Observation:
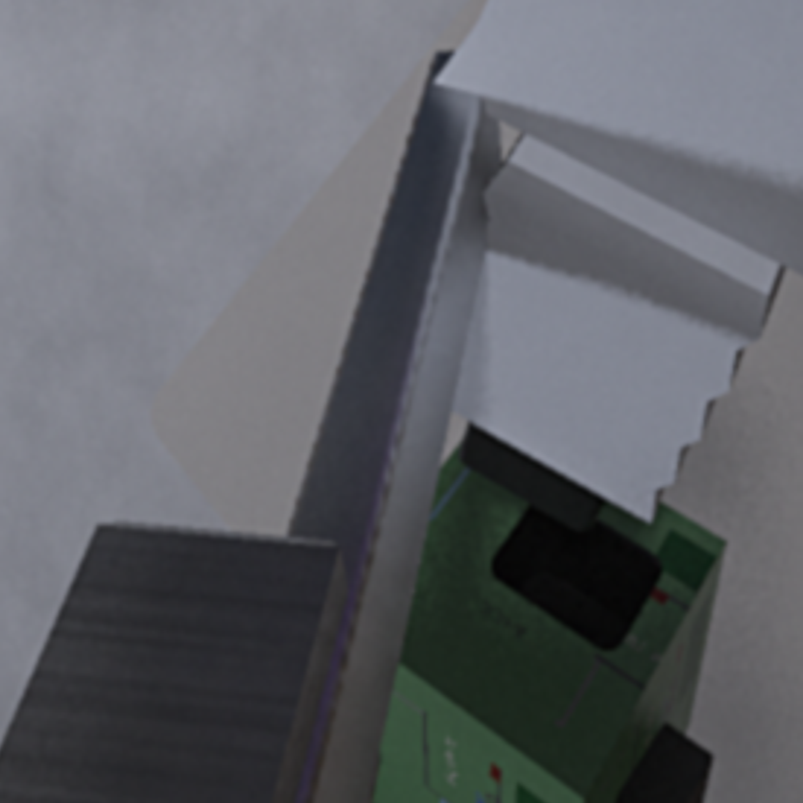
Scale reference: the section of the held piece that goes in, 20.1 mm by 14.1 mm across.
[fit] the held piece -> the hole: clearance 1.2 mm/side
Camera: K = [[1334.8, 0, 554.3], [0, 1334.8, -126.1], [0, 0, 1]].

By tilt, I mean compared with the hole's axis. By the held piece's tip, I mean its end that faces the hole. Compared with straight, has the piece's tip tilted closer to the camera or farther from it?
Farther from the camera.
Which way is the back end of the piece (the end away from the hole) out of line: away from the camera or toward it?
Toward it
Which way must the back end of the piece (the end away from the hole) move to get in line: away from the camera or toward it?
Away from the camera
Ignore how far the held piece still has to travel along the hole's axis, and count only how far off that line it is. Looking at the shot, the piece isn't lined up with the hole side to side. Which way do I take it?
Right
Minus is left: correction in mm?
6.2 mm
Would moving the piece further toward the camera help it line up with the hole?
No
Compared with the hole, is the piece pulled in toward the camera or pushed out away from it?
Pulled in
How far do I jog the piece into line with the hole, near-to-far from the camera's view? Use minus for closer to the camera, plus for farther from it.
+0.8 mm
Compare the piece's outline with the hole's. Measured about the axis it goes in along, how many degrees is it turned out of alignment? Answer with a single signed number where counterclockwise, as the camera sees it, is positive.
+9 degrees
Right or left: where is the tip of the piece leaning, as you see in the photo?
left
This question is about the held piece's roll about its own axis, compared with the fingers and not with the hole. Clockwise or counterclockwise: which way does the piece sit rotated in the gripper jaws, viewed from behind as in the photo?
Clockwise
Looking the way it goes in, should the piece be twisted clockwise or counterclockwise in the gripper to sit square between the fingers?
It should be twisted counterclockwise in the gripper.
